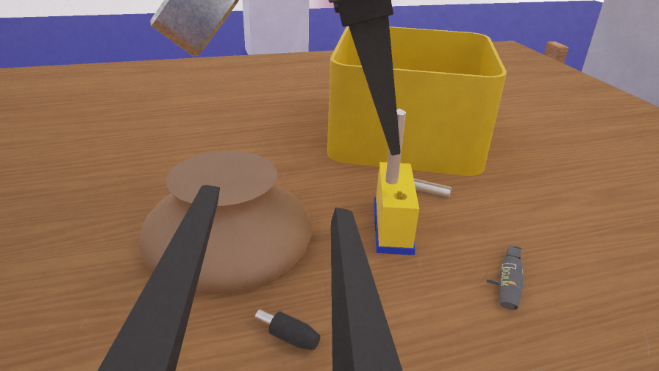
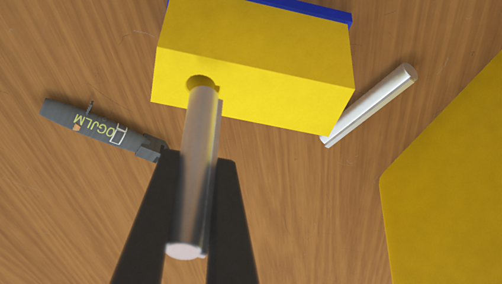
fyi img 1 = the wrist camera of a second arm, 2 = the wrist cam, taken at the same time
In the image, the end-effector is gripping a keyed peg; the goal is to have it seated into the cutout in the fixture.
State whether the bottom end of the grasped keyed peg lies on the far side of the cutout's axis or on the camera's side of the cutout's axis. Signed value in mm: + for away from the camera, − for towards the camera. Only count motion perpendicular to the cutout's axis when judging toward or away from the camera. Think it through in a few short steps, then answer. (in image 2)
Image 2: tip at (204, 95), cutout at (200, 86)
Image 1: tip at (391, 181), cutout at (400, 195)
Let g be the gap along the axis, d the offset away from image 2's camera, and s the offset to the right in image 2
s ≈ 1.2 mm
In image 2 it looks 2.0 mm out along the axis: 0.7 g + 0.71 d = 2.0
In image 1 it looks -5.8 mm across the axis (right is positive): 0.98 d - 0.19 s = -5.8
Solving: g = 8.6 mm, d = -5.7 mm
Answer: -5.7
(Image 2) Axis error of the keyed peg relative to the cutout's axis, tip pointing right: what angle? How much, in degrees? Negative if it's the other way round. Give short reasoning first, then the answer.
Tip at (204, 95)
30 mm back along its center line: (190, 197)
If it were straight, that would be at (187, 197)
The difference has a component of 2.1 px right
At about 4.83 px/mm, that's 2.1 / 4.83 = 0.4 mm
Its tail end leans asin(0.4 / 30) = 1° that way, so its tip points left
Answer: -1
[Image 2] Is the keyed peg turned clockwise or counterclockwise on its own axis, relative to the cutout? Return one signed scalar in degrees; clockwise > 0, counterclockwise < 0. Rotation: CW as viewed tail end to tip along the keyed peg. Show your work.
Across its tip, its midline runs from (188, 90) to (219, 100)
Matched to the cutout, that would run from (187, 92) to (220, 98)
So it's rolled about 11° clockwise
Answer: 11
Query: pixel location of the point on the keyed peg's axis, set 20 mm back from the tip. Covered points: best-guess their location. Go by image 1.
(395, 150)
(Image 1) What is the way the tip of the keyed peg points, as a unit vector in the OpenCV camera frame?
[-0.03, 0.86, 0.51]
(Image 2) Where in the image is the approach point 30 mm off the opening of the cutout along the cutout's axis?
(185, 178)
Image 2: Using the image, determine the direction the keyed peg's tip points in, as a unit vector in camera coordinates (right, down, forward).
[0.04, -0.76, 0.64]
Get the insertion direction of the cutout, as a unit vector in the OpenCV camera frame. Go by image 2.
[0.05, -0.77, 0.64]
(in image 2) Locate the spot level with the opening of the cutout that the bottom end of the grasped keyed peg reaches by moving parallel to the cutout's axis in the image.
(207, 71)
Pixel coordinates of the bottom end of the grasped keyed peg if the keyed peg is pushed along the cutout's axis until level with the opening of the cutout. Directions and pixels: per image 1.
(390, 194)
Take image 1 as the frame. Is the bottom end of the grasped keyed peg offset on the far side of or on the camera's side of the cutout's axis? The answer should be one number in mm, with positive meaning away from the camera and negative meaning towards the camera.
0.2
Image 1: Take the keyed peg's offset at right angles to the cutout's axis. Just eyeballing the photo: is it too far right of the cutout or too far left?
It's too far left.
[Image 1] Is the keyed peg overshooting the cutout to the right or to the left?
left
